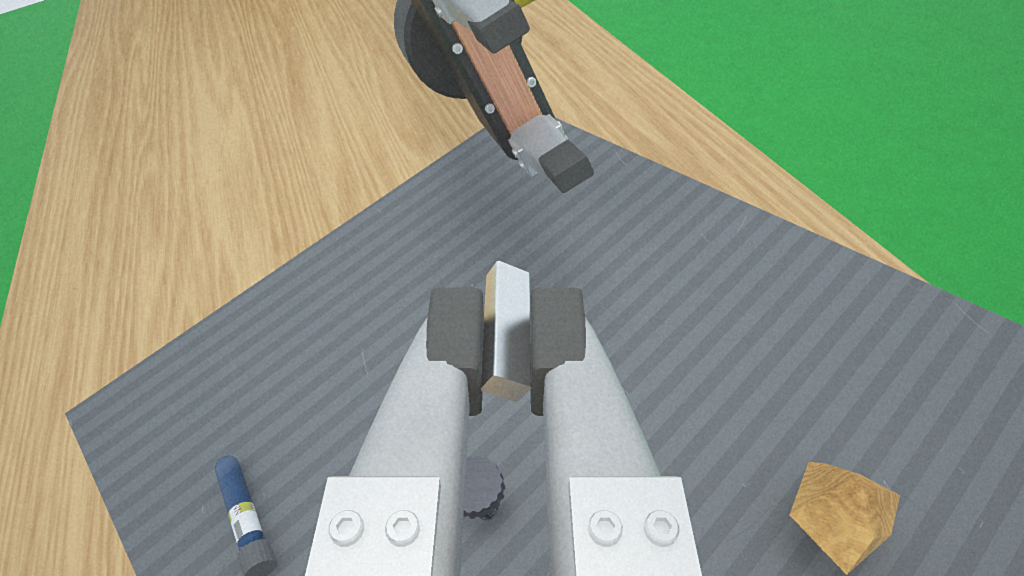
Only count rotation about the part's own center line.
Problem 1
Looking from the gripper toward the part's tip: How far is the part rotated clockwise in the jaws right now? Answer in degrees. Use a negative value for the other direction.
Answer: +29

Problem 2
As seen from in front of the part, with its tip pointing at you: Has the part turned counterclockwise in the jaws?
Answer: yes
